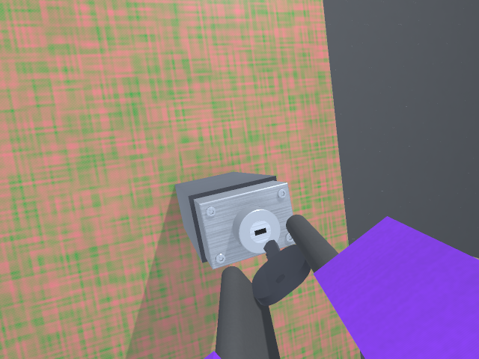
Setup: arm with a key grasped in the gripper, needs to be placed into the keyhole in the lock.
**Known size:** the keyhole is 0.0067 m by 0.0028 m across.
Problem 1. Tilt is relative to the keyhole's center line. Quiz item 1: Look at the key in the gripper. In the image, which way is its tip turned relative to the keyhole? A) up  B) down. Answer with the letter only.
A
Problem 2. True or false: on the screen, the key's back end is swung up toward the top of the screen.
False
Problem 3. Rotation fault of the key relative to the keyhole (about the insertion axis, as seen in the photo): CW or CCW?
CCW
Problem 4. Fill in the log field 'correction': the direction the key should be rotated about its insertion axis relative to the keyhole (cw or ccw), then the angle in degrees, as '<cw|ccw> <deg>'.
cw 28.8
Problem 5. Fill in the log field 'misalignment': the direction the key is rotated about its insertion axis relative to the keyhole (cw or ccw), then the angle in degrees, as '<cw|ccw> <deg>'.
ccw 28.8
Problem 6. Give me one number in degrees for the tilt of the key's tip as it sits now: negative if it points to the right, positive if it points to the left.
-15.9°
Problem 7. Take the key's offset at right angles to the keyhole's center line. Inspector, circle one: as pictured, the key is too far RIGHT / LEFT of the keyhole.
Left
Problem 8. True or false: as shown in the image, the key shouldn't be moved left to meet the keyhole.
True
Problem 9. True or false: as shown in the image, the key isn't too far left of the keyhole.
False
